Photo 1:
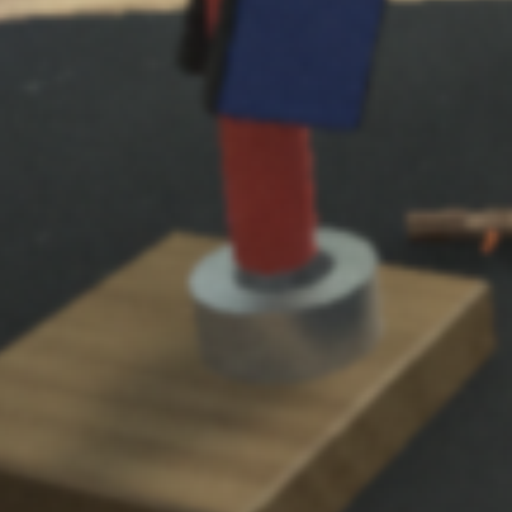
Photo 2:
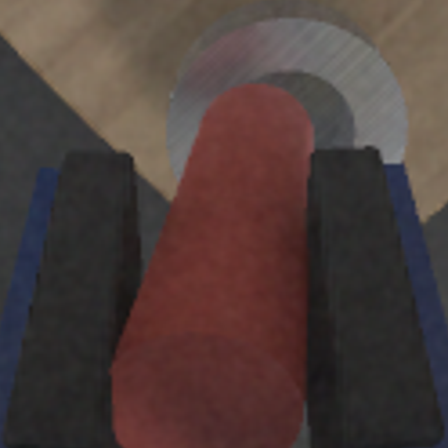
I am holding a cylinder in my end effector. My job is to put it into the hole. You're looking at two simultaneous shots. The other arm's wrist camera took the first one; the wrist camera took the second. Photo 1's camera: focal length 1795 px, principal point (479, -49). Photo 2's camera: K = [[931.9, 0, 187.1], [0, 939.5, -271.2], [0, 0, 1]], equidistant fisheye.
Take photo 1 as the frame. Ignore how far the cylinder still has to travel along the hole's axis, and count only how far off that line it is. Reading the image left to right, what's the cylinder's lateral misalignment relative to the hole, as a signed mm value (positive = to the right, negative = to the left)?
-1.0 mm

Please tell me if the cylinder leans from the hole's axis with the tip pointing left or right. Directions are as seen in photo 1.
left

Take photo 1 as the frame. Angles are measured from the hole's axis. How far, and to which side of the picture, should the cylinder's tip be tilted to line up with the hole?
2.1° to the right

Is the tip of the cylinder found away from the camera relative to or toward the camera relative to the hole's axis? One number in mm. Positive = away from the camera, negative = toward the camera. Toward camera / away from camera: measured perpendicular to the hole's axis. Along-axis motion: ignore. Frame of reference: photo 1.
-4.0

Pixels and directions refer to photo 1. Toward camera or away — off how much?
4.0 mm toward the camera.

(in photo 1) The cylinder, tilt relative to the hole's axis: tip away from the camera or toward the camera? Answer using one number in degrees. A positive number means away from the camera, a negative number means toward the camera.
4.7

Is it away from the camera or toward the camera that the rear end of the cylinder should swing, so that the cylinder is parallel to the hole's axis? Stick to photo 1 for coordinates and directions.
away
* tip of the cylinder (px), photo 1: (274, 252)
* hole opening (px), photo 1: (283, 269)
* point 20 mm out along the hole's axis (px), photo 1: (268, 147)
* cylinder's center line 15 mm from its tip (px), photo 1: (266, 162)
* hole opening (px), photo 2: (287, 134)
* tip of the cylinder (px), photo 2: (255, 136)
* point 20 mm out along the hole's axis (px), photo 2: (298, 203)
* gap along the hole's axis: 4.9 mm
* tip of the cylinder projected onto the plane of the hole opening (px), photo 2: (254, 122)
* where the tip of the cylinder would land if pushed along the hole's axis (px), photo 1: (278, 281)

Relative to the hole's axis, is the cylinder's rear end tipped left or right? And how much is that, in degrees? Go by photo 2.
5.1° left

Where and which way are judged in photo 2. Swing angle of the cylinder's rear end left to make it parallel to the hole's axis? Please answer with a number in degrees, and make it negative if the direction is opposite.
-5.1
